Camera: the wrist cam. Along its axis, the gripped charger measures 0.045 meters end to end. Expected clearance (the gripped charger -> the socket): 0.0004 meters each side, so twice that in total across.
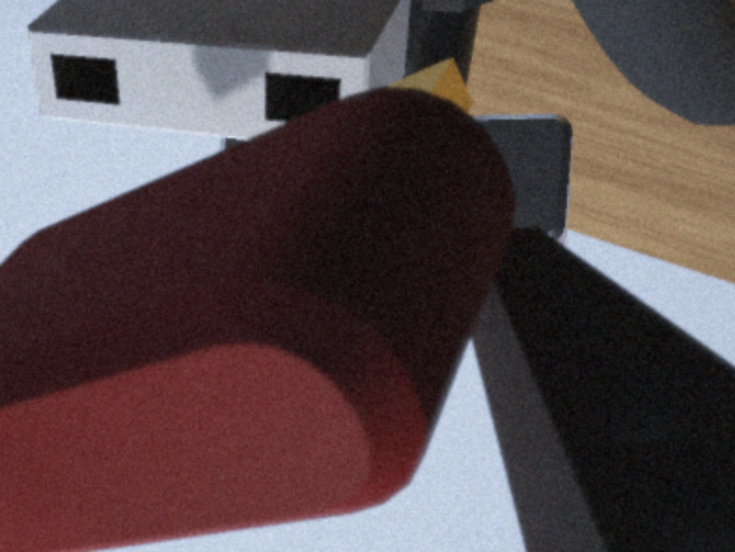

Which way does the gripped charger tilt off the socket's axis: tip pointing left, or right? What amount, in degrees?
3° right
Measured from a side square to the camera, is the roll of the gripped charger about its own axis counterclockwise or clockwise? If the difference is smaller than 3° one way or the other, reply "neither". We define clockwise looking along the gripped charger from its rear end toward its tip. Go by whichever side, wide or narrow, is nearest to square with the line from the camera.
Clockwise
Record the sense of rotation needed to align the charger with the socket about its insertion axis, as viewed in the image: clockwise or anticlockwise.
clockwise
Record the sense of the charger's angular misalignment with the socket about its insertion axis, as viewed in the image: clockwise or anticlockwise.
anticlockwise
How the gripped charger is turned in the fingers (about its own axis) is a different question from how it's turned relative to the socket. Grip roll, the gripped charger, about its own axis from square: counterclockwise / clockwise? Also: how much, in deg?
28° counterclockwise
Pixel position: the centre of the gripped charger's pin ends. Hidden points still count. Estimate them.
[312, 140]
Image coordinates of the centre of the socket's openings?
[189, 89]
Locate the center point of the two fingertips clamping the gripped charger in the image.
[163, 295]
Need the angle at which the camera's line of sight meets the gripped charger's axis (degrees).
31
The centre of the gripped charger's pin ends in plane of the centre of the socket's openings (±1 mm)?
No
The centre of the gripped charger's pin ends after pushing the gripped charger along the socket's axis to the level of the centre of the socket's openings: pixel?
[332, 106]
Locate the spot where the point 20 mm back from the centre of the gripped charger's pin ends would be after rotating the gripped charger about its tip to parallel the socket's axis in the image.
[240, 262]
